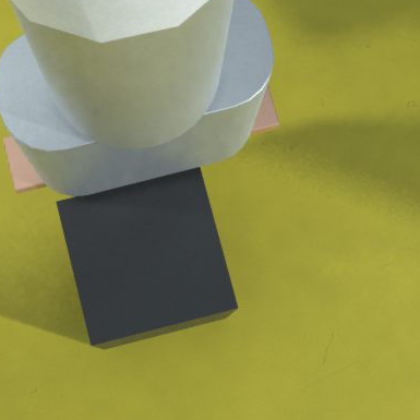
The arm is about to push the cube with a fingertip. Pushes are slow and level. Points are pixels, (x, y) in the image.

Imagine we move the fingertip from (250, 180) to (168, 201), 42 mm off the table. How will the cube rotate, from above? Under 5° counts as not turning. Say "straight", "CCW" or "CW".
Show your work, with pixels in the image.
In the image, it goes mostly left.
The center of mass is at (148, 264). Projected to the push's height, it's at (147, 260).
The push's line passes above the center of mass.
Pushing left, above the center of mass, turns it counterclockwise.
Answer: CCW
